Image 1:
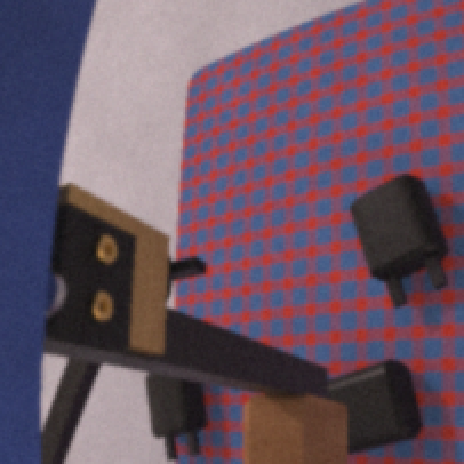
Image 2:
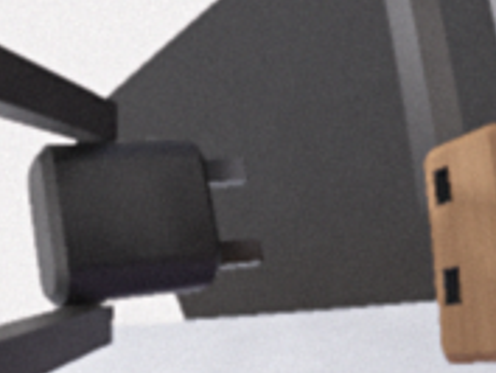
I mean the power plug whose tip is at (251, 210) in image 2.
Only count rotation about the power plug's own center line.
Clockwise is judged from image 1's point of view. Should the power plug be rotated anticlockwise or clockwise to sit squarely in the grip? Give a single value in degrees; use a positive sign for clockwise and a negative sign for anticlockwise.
-15
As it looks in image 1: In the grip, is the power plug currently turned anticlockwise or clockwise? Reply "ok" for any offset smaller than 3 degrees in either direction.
clockwise
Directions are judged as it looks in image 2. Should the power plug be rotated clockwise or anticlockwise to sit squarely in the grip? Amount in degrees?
15 degrees clockwise
